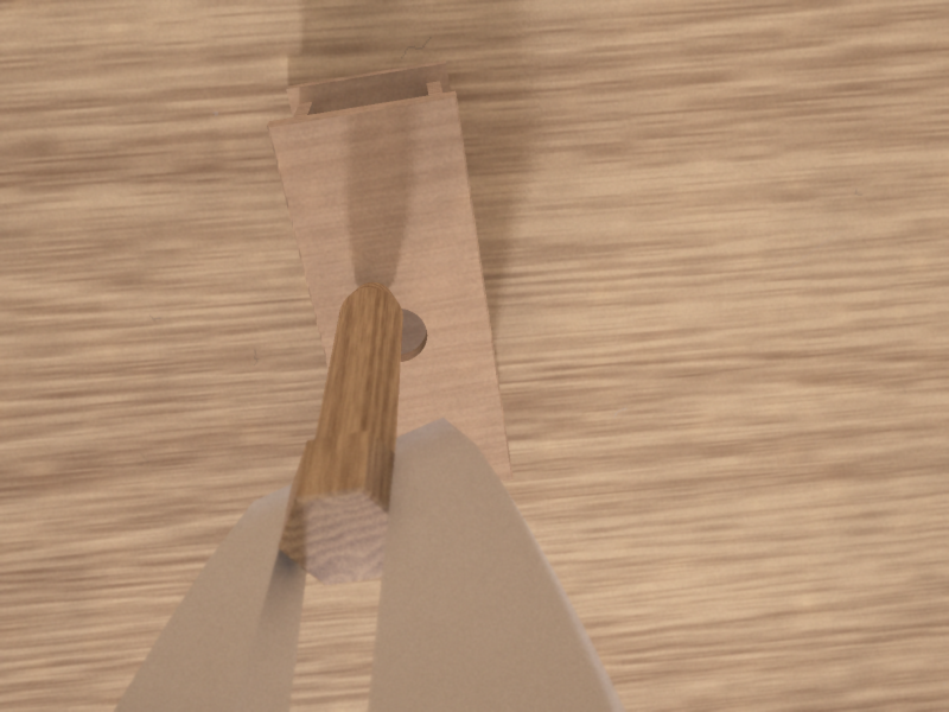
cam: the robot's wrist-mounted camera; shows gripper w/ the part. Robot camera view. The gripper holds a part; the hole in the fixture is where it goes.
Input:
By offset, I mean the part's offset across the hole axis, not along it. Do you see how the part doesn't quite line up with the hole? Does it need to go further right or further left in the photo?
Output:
It needs to go further right.
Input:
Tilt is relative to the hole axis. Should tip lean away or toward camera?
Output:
away
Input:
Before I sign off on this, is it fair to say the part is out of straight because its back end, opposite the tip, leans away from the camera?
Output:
Yes
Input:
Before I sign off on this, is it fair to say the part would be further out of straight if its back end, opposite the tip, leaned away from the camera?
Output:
Yes
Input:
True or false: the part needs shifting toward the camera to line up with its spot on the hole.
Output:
False
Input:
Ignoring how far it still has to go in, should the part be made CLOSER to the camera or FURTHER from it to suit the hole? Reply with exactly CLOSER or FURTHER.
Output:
FURTHER
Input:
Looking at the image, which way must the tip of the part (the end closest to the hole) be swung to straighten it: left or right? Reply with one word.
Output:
left
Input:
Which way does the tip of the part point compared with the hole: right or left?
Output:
Right
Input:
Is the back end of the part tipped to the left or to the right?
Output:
left
